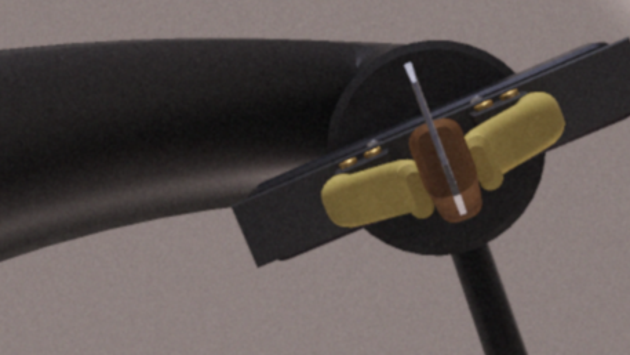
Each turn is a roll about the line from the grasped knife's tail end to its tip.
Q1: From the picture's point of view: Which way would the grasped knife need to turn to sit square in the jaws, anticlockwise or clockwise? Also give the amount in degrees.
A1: 3° anticlockwise
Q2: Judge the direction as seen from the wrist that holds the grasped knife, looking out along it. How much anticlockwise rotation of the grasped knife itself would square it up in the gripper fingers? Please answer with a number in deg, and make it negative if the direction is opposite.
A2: -3
